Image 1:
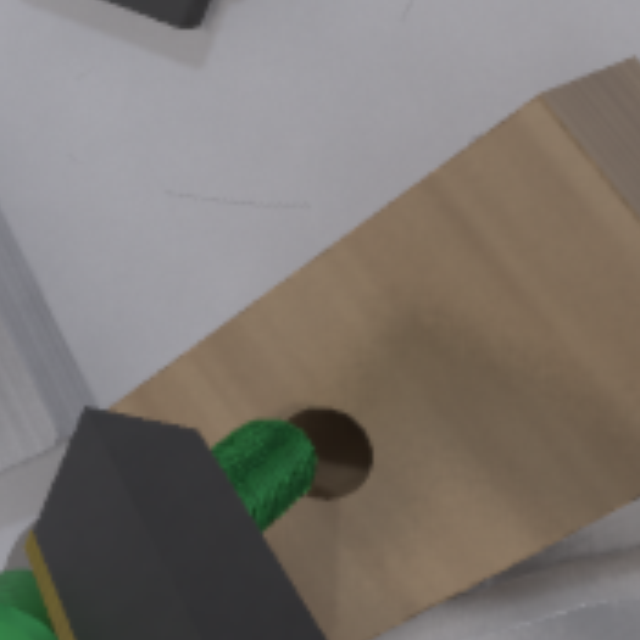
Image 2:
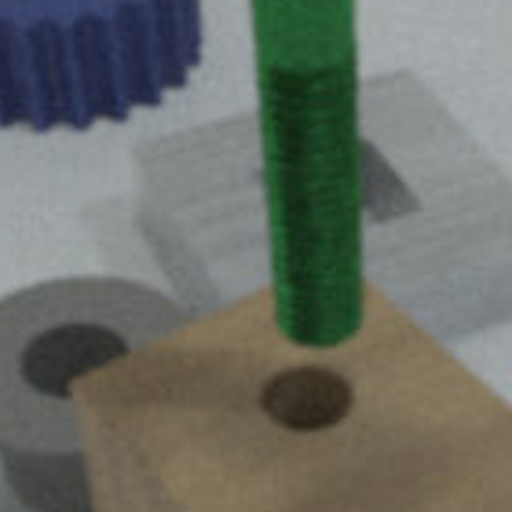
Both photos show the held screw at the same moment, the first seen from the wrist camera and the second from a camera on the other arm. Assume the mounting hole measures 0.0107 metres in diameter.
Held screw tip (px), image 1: (270, 460)
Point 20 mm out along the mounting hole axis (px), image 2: (301, 260)
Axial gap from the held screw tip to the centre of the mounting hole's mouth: 10 mm
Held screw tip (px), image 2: (319, 320)
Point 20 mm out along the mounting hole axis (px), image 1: (258, 502)
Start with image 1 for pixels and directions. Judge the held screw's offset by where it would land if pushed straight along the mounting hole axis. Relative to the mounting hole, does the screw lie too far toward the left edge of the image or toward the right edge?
It lies too far toward the left edge.
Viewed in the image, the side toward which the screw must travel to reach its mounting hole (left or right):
Right
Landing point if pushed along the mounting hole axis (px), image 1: (301, 438)
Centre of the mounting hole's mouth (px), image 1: (322, 453)
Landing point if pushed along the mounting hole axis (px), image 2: (321, 384)
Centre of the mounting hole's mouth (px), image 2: (307, 398)
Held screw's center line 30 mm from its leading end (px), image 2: (307, 89)
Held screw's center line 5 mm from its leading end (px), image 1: (255, 473)
